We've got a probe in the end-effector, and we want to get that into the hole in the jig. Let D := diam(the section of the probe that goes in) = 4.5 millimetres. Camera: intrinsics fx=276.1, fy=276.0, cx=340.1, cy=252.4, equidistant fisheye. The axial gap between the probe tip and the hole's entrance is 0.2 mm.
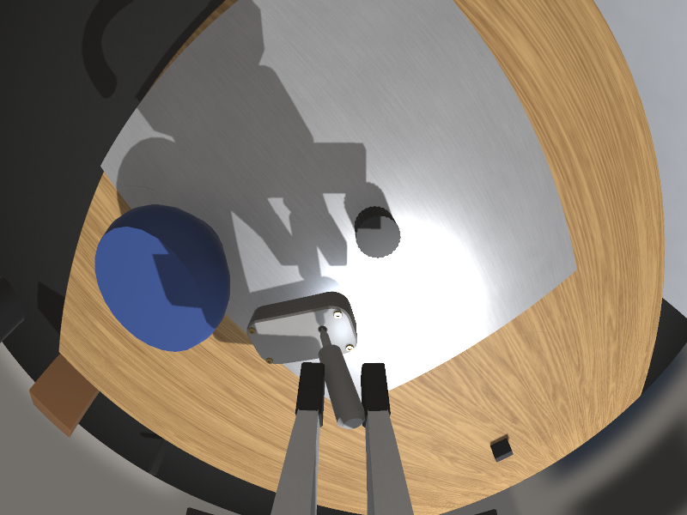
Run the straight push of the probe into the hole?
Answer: No. Tilt the probe's rear end 14° left and 5° farther from the camera, pivoting on its leading end. Move the probe 1.0 mm farther from the camera. Then slide it straight in.
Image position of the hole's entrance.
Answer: [322, 329]
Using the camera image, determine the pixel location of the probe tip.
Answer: [321, 328]
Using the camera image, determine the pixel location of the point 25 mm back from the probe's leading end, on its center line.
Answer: [331, 359]
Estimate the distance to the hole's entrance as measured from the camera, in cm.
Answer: 15.1 cm
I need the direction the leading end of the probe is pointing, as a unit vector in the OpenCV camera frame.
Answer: [-0.23, -0.35, 0.91]
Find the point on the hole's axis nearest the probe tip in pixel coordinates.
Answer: [322, 329]
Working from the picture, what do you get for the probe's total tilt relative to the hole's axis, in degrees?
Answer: 14
